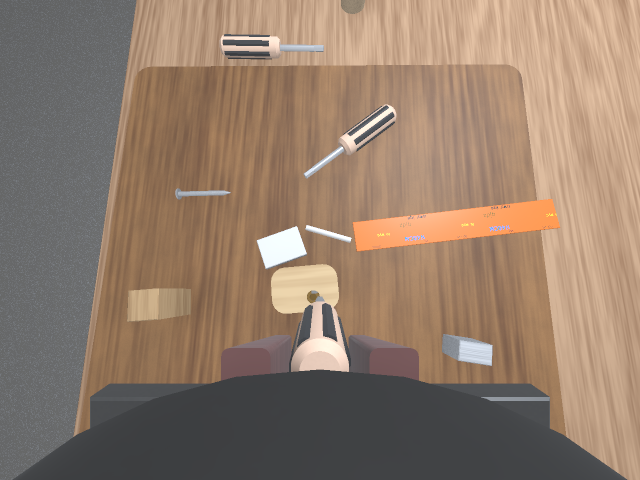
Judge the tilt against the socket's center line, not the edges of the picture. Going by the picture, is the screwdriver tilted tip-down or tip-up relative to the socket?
tip-up
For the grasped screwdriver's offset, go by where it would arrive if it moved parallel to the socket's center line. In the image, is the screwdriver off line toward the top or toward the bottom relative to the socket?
Toward the bottom
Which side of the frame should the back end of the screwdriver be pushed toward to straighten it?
Left
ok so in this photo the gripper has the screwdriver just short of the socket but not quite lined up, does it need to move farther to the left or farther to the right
farther to the left
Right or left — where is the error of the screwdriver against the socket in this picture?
Right
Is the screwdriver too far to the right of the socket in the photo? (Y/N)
Y
